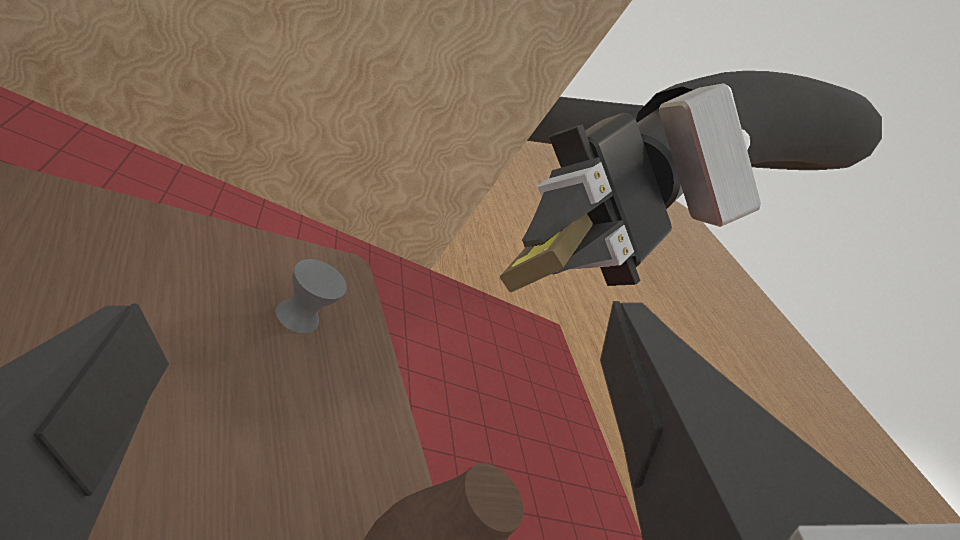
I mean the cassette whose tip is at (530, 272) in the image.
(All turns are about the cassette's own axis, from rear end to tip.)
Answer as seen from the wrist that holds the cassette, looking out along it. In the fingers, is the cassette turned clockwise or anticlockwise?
Clockwise

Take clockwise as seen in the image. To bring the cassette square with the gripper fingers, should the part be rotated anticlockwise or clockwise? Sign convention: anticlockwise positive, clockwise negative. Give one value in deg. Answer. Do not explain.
-11

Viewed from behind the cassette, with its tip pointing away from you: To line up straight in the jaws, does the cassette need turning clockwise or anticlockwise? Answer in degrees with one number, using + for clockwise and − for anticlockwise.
-11

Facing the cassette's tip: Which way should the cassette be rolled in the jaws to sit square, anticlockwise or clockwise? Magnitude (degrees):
11° clockwise
